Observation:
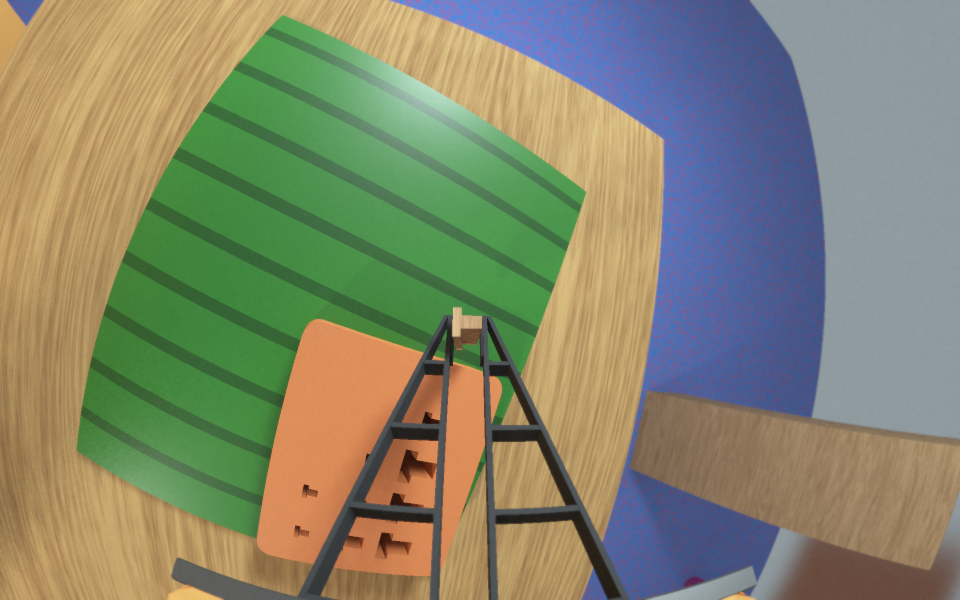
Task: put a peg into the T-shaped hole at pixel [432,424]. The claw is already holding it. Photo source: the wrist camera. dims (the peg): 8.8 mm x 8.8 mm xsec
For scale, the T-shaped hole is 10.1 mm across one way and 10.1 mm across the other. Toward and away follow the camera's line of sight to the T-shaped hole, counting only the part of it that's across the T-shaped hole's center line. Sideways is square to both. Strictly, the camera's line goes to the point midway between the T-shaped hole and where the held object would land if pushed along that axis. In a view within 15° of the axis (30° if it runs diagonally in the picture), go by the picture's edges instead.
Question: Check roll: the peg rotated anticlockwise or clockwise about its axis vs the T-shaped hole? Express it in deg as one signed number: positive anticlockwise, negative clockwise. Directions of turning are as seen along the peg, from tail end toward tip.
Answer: 15.5

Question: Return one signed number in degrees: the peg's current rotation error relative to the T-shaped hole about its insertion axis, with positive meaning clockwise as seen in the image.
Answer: -15.5

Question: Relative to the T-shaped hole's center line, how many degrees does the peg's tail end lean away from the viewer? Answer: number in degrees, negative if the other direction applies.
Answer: -25.4

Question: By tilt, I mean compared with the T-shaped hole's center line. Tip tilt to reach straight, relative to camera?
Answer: 25.4° toward the camera.

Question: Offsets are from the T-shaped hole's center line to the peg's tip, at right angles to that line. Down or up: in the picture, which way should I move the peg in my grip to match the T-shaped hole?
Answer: down

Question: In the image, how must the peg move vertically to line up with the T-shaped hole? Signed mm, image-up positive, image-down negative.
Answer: -40.9 mm
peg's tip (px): [467, 340]
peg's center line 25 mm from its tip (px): [467, 333]
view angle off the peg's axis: 5.8°
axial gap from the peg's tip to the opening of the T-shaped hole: 6.1 mm
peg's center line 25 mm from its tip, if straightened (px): [492, 346]
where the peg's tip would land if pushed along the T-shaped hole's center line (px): [461, 339]
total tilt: 25.5°
